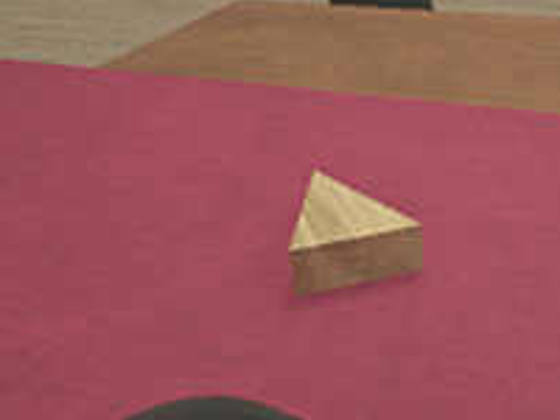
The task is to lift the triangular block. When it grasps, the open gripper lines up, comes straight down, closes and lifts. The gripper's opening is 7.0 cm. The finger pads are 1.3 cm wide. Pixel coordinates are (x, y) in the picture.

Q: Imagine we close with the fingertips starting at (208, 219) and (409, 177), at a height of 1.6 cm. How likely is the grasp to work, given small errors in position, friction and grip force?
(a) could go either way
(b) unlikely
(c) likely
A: a
